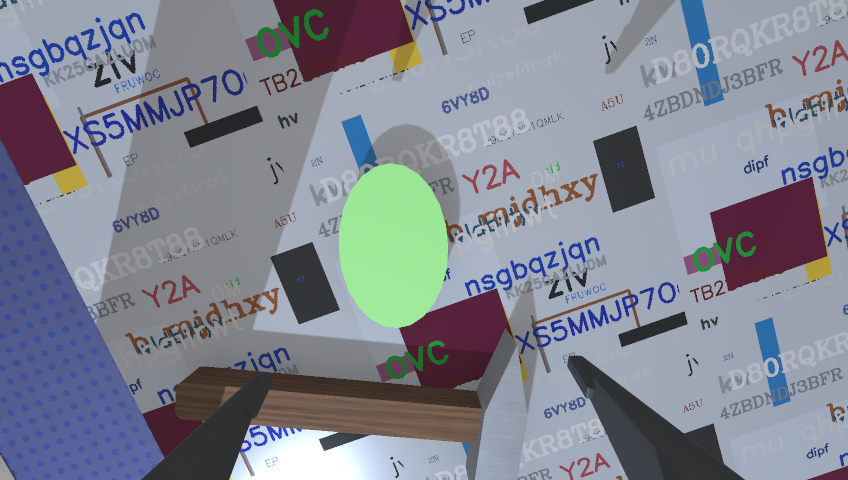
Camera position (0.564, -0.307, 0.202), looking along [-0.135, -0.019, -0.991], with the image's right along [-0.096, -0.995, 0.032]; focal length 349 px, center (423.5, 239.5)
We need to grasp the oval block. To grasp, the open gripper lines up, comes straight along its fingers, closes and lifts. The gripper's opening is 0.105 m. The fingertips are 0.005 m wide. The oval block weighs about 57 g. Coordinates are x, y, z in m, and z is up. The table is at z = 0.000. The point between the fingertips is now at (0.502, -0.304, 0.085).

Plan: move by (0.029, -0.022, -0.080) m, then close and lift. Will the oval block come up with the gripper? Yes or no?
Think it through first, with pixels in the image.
Open fingertips: (358, 252) and (541, 243)
Their height above the table: 0.005 m
Way in: a finger hits the oval block at (352, 263).
Answer: No

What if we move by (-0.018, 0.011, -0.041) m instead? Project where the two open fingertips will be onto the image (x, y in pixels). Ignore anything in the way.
(288, 370) and (508, 358)

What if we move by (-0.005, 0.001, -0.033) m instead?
(301, 348) and (534, 335)

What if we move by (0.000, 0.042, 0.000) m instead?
(149, 390) and (449, 373)

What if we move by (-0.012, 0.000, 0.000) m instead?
(276, 408) and (568, 391)
